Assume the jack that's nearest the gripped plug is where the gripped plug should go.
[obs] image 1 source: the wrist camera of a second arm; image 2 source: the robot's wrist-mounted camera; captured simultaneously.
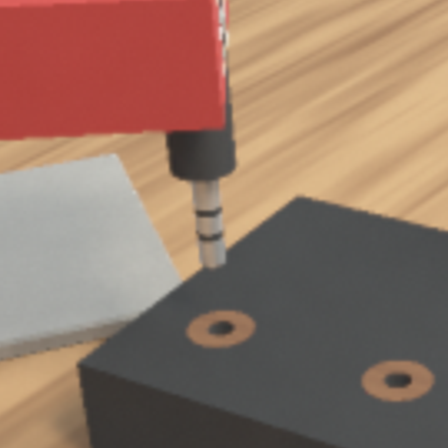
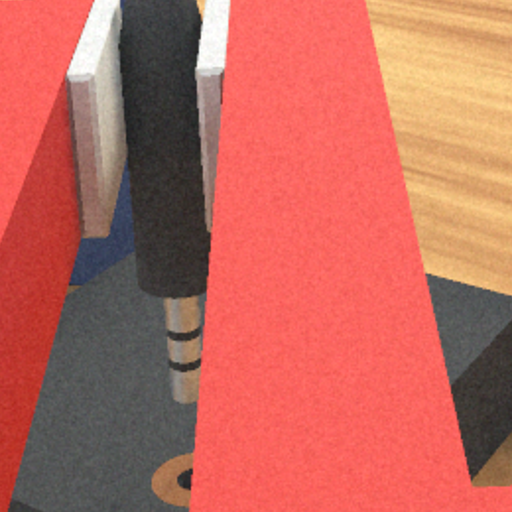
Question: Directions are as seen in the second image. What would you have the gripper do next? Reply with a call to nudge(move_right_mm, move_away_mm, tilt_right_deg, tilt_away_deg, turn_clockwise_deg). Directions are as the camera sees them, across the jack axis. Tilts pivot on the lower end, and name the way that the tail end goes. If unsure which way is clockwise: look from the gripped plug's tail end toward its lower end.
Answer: nudge(0.0, 0.1, 0, 0, 0)
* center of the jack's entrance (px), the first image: [221, 328]
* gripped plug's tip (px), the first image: [213, 263]
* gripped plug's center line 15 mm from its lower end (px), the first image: [202, 160]
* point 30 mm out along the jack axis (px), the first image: [199, 123]
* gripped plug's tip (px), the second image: [188, 397]
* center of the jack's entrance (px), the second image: [194, 479]
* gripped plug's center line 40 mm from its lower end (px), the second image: [162, 33]
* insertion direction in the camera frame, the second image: [0.05, 0.95, 0.30]
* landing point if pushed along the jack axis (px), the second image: [194, 480]
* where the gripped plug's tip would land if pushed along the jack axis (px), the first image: [220, 328]
